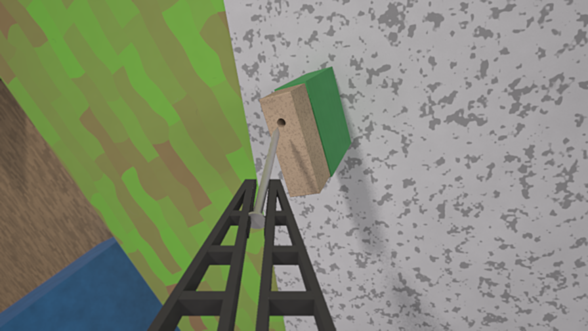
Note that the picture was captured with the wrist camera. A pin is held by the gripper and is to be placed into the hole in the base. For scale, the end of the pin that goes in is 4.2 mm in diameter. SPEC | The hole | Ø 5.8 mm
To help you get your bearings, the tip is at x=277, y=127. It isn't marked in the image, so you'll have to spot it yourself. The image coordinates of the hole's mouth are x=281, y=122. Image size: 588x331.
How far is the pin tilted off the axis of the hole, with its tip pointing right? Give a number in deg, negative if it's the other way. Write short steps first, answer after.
Tip at x=277, y=127
50 mm back along its center line: x=264, y=182
If it were straight, that would be at x=238, y=157
The difference has a component of 22.4 px right
At about 1.97 px/mm, that's 22.4 / 1.97 = 11.4 mm
Its back end leans asin(11.4 / 50) = 13° that way, so its tip points left
=> -13

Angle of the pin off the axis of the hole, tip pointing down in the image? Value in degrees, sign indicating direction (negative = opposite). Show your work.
Tip at x=277, y=127
50 mm back along its center line: x=264, y=182
If it were straight, that would be at x=238, y=157
The difference has a component of 24.3 px down in the image
At about 1.96 px/mm, that's 24.3 / 1.96 = 12.4 mm
Its back end leans asin(12.4 / 50) = 14° that way, so its tip points up in the image
=> -14

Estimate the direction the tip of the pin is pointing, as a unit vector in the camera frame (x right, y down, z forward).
[0.09, -0.61, 0.79]

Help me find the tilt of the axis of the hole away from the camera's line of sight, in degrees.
26°

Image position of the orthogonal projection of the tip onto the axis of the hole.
x=275, y=127

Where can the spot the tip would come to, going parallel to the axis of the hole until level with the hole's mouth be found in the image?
x=283, y=123
